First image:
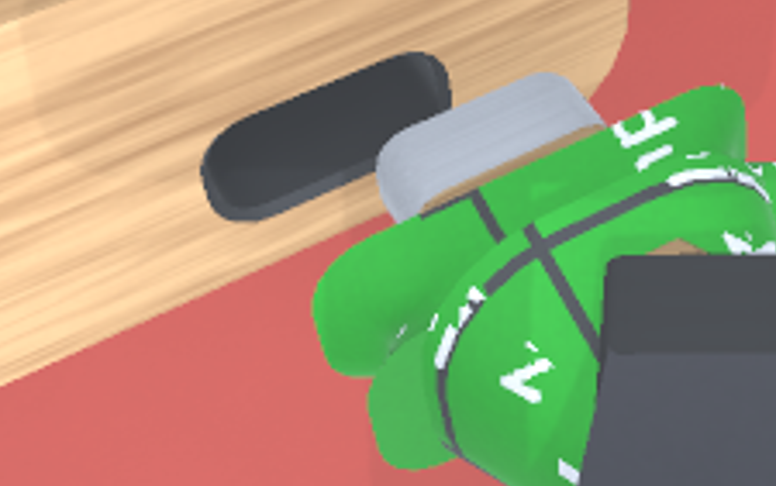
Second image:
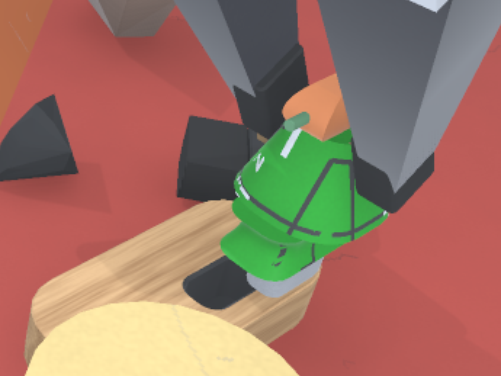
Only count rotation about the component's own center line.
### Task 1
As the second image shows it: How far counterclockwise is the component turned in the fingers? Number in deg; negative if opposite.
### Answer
0
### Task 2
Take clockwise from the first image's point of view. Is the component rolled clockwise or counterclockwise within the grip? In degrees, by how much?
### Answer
0°
